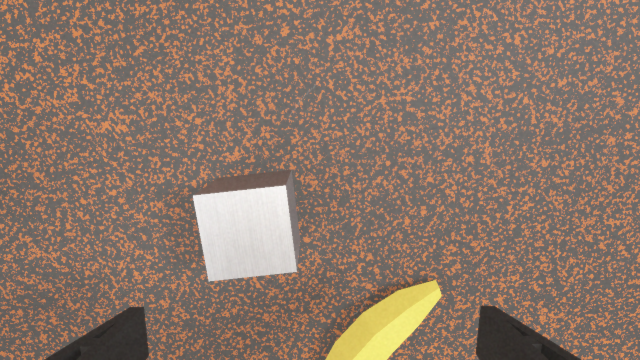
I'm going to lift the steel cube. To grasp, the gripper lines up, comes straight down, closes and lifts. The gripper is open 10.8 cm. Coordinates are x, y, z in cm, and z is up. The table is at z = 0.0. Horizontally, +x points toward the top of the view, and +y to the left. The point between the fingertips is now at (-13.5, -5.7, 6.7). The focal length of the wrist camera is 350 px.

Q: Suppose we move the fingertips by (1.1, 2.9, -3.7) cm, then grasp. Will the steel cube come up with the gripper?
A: Yes
